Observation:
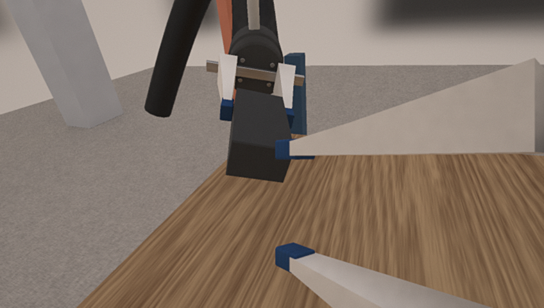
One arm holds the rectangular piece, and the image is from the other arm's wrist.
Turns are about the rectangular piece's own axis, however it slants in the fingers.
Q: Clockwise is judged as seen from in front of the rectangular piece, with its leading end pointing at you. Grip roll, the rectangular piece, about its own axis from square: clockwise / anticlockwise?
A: Clockwise
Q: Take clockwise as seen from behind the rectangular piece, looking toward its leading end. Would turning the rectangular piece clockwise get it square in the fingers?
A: Yes
